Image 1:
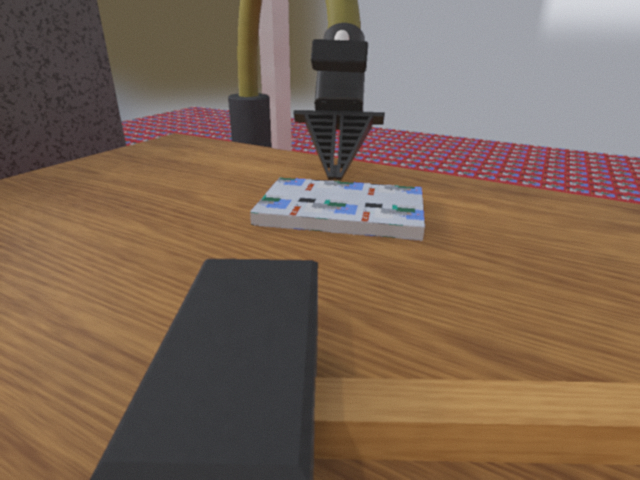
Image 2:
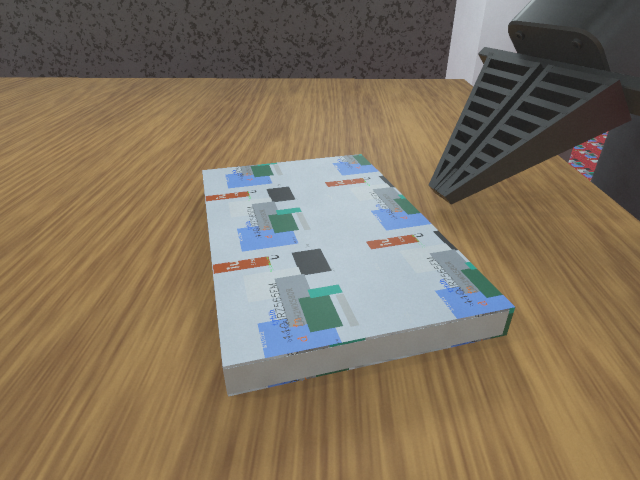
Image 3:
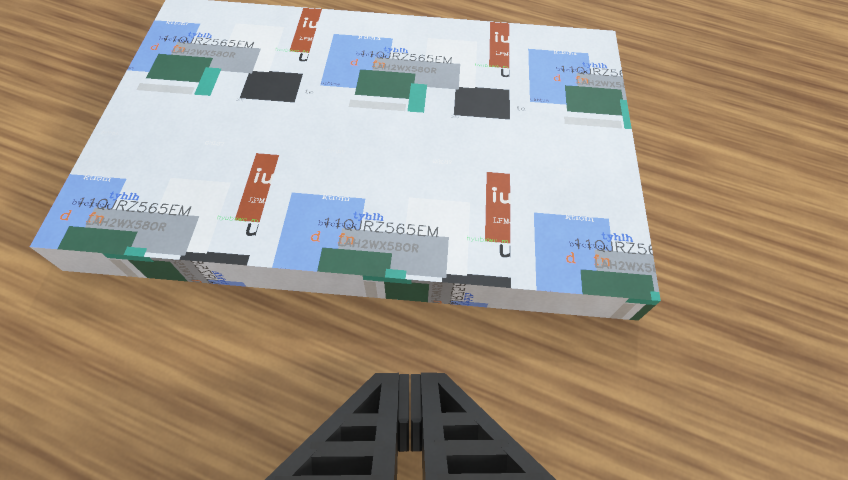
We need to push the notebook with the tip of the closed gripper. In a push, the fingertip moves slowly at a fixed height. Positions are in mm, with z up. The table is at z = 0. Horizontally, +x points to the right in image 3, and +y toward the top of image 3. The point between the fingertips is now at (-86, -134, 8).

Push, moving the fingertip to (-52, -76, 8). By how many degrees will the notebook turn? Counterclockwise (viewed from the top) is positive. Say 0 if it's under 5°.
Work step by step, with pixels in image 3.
The push goes from (409, 387) to (536, 175).
In image 3, it goes mostly up.
The center of mass is at (370, 136).
The push's line passes right of the center of mass.
Pushing up, right of the center of mass, turns it counterclockwise.
Answer: 24

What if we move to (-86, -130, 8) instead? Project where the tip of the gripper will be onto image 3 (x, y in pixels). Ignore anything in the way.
(410, 368)

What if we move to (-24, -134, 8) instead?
(698, 392)
